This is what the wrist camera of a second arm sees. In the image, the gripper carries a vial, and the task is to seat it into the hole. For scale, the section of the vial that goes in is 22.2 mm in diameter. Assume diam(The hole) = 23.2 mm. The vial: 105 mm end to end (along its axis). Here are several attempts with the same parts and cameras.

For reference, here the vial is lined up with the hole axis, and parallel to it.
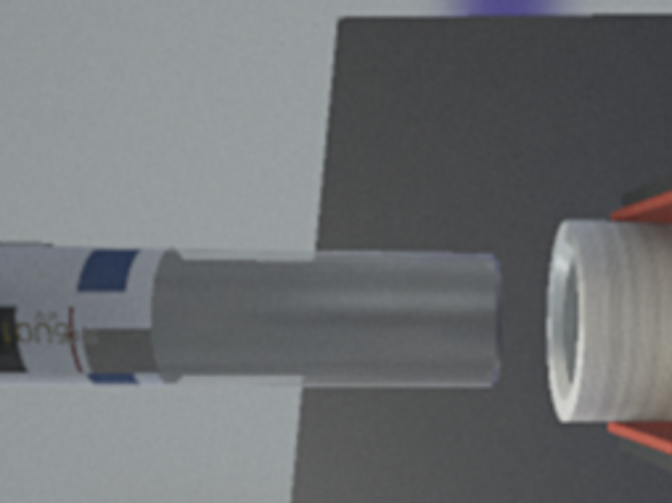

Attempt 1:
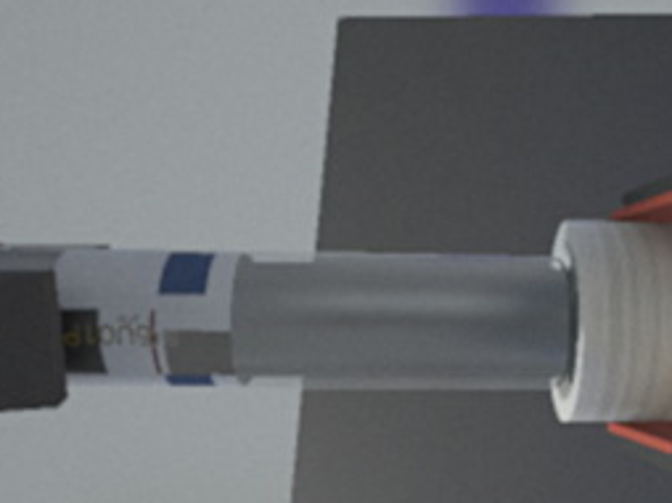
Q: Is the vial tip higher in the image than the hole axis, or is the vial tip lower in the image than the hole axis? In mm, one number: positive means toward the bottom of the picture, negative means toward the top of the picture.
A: 0.3
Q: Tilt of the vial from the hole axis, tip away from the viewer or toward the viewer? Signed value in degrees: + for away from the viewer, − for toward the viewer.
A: 0
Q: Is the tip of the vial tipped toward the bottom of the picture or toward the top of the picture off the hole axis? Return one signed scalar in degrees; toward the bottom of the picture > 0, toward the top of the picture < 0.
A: 0
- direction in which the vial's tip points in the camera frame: [0.99, 0.01, 0.11]

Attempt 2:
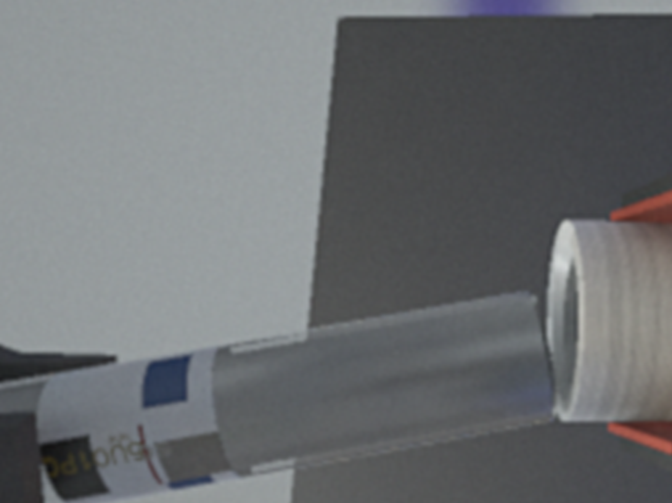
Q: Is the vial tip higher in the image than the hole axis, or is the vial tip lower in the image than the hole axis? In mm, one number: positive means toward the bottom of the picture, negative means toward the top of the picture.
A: 5.7
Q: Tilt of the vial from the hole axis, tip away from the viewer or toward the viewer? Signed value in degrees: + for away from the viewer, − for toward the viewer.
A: -2
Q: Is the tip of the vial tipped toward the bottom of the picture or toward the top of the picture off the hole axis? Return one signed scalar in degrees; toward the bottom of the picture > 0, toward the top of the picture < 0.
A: -11
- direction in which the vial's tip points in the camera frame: [0.98, -0.18, 0.07]

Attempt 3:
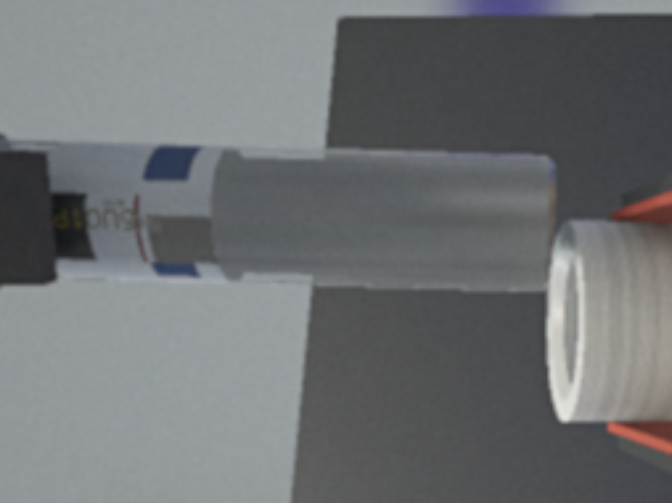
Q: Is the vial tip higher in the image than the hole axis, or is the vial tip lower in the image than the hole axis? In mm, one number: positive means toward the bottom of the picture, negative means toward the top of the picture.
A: -16.1
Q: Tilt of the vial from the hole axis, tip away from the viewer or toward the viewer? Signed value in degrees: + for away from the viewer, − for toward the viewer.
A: -5
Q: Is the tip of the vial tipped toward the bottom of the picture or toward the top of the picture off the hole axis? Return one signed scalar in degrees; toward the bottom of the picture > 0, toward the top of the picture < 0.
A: 1
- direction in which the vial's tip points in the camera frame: [1.00, 0.03, 0.02]

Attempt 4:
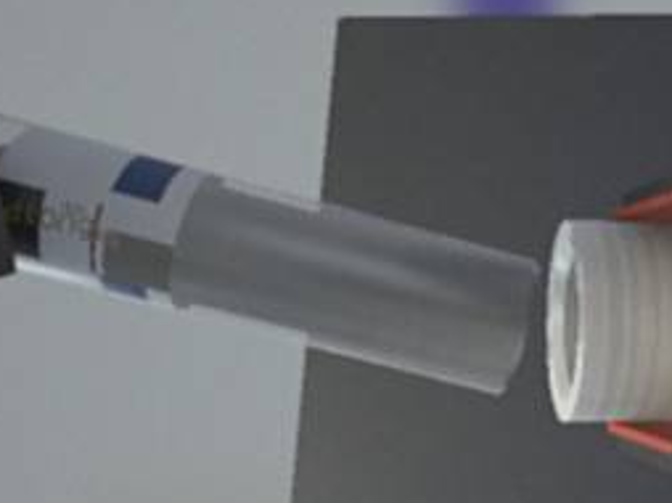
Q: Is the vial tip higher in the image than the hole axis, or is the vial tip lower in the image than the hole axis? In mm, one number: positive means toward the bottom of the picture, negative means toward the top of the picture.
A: 1.3
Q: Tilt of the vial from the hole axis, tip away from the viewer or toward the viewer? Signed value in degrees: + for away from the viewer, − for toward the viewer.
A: -1
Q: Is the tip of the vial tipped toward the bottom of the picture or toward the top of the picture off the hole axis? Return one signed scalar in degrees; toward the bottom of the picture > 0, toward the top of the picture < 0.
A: 14
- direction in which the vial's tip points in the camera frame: [0.96, 0.26, 0.09]

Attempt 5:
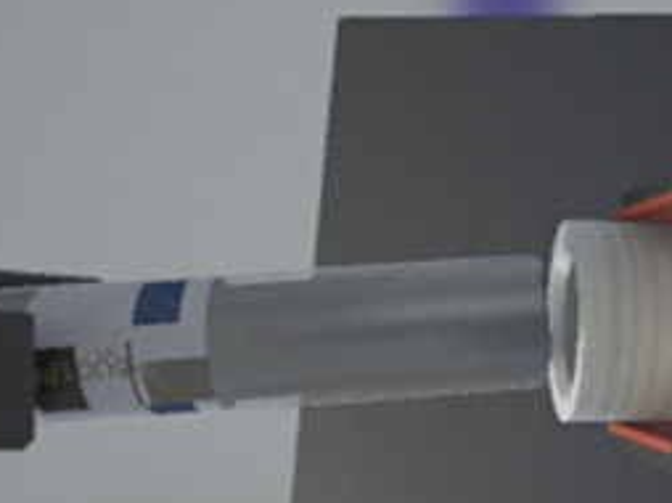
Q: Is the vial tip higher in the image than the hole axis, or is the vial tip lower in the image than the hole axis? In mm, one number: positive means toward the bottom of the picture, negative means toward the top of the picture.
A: -0.1
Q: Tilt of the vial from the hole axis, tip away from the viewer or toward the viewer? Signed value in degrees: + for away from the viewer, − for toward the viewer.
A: -1
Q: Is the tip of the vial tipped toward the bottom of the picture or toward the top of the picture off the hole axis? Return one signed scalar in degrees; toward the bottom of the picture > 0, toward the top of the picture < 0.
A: -5
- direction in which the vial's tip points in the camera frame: [0.99, -0.07, 0.09]

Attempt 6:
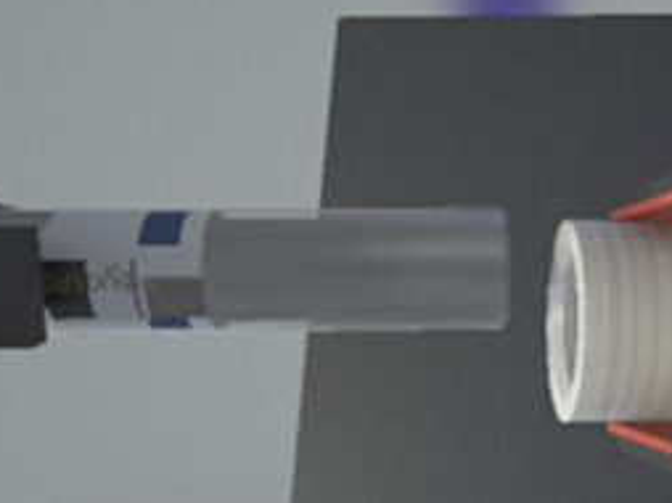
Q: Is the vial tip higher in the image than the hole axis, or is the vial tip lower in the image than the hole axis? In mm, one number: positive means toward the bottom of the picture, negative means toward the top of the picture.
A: -9.3
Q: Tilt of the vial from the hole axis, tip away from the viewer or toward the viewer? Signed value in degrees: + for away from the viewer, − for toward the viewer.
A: -2
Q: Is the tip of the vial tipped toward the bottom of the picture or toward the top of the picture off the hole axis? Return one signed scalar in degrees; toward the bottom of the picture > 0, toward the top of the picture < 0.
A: -1
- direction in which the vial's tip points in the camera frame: [1.00, -0.01, 0.08]

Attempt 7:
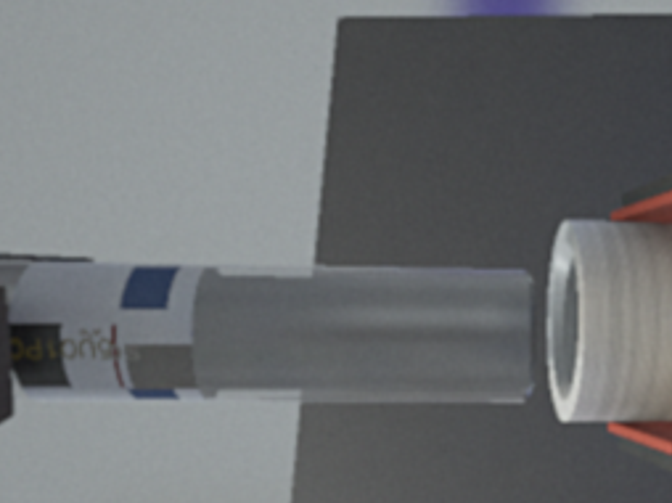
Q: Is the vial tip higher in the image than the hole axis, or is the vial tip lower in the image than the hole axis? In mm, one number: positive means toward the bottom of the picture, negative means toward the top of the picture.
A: 2.6
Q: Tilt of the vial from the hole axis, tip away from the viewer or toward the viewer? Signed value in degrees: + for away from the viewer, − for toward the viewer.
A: -1
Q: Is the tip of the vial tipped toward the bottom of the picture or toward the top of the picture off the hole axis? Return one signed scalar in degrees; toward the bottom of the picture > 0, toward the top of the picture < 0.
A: 0
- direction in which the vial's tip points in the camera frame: [1.00, 0.01, 0.09]
